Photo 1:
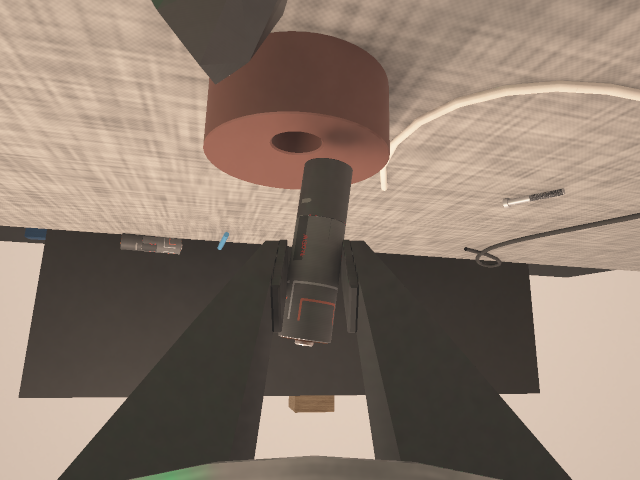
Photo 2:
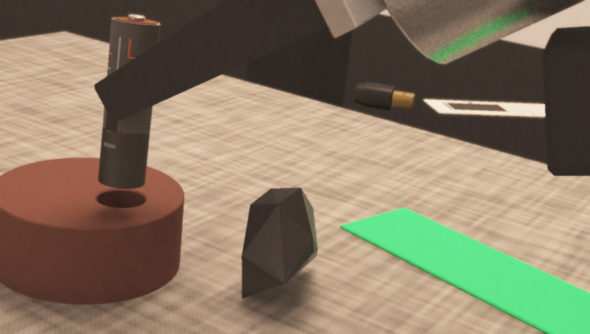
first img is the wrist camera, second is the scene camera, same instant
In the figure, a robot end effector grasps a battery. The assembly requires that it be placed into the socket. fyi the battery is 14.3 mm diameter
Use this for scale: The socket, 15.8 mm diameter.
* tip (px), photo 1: (328, 167)
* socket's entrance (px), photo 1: (296, 144)
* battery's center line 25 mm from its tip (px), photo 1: (317, 249)
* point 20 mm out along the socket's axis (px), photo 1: (294, 205)
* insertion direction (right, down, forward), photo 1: [0.02, -0.97, 0.23]
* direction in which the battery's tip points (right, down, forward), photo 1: [0.14, -0.97, 0.21]
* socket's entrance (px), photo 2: (121, 197)
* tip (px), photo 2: (121, 182)
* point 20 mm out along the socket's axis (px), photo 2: (123, 139)
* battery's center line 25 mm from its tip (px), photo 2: (128, 103)
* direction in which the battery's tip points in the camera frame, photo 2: [-0.13, 0.96, 0.23]
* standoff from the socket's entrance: 10 mm
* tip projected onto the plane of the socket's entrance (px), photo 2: (120, 211)
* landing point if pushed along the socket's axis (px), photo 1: (329, 136)
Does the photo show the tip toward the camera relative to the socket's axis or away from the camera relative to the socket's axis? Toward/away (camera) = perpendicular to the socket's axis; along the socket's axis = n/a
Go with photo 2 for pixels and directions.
toward
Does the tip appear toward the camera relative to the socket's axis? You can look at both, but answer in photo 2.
yes
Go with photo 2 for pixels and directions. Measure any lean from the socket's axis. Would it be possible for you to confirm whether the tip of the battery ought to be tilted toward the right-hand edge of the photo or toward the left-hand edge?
It ought to be tilted toward the right-hand edge.
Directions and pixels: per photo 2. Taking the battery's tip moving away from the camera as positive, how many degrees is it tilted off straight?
-6.0°
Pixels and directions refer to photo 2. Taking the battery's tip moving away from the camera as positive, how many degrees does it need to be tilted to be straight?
6.0°
